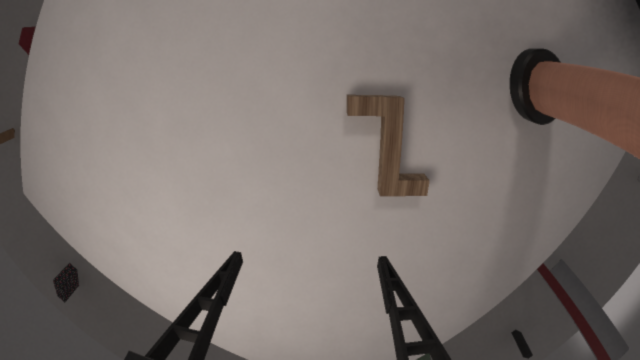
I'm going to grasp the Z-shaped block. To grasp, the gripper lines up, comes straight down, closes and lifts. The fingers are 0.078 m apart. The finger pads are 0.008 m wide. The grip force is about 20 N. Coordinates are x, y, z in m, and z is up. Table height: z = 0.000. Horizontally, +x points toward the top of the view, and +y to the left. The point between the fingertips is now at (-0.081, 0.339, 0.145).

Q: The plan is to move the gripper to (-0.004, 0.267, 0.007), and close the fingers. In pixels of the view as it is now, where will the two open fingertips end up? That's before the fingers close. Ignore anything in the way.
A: (353, 93) and (431, 98)

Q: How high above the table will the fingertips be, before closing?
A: 0.007 m

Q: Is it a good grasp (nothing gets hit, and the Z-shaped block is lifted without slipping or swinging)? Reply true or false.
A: false

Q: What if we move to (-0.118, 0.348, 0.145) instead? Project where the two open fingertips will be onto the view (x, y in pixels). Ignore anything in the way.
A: (238, 295) and (355, 301)

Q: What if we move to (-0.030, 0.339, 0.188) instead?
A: (187, 224) and (415, 232)

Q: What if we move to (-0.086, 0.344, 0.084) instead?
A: (259, 209) and (358, 212)

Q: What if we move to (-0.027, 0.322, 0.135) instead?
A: (264, 161) and (417, 164)

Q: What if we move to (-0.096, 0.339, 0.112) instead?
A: (258, 242) and (368, 245)

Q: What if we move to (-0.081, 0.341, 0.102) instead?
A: (256, 217) and (365, 220)

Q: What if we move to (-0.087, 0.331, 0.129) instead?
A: (262, 248) and (385, 251)

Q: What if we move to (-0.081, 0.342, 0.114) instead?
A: (250, 226) and (365, 229)
